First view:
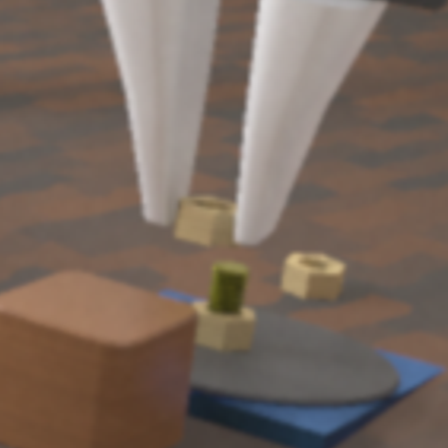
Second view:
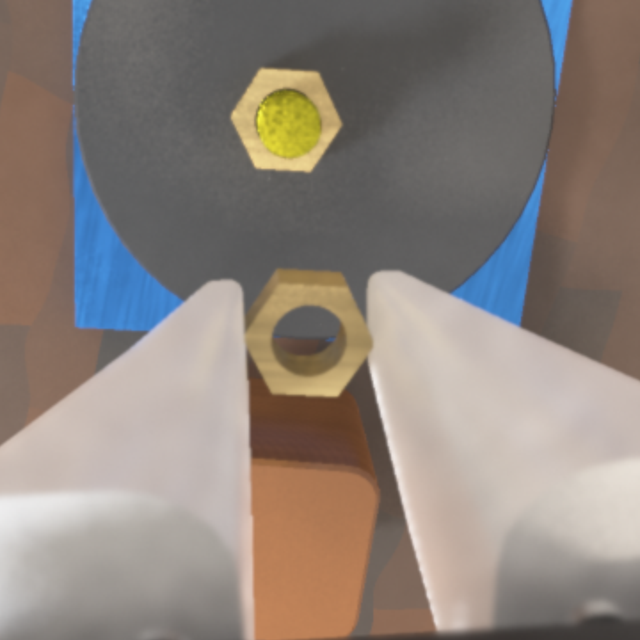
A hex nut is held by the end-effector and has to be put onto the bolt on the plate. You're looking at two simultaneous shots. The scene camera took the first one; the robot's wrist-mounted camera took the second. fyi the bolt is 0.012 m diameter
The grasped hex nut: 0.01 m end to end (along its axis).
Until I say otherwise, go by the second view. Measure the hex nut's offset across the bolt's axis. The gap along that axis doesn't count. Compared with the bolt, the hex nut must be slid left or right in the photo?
Left
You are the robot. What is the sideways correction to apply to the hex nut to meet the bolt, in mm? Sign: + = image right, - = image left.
-2.1 mm
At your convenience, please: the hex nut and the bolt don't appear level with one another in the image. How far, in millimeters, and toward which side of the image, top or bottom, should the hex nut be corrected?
Toward the top, 32.7 mm
